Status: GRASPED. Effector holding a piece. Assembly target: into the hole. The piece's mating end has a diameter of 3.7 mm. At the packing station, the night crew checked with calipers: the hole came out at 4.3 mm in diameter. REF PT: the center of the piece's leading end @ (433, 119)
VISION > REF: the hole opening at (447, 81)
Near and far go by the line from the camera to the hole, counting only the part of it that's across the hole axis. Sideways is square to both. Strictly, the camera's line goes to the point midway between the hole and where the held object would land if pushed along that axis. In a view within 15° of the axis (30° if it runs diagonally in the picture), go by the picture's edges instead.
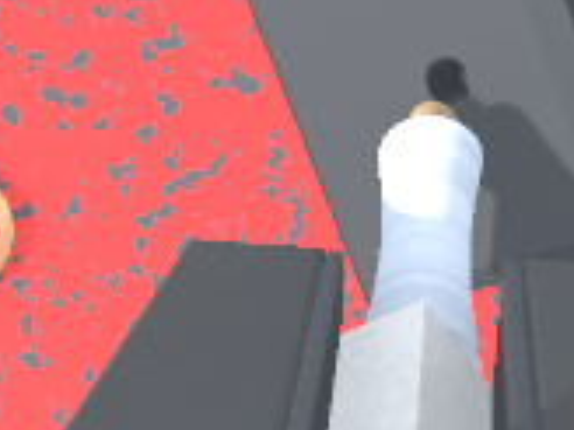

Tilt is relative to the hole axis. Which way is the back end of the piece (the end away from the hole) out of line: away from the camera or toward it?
Toward it
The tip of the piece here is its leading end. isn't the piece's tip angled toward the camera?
no
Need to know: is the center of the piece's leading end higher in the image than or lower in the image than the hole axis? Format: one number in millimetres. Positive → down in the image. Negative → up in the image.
2.3
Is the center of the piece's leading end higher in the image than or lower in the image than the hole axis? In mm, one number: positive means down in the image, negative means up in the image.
2.3
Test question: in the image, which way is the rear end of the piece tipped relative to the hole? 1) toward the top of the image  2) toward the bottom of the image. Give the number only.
2
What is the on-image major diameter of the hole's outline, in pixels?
51
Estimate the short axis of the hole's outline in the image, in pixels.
43
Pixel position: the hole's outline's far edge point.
(428, 91)
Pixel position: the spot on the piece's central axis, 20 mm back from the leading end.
(423, 283)
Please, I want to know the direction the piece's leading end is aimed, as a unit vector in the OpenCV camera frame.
[0.01, -0.55, 0.83]
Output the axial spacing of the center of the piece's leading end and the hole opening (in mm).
4.6
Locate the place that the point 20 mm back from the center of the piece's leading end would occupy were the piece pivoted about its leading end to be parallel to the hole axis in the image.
(288, 190)
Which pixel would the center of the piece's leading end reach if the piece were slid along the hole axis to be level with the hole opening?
(460, 106)
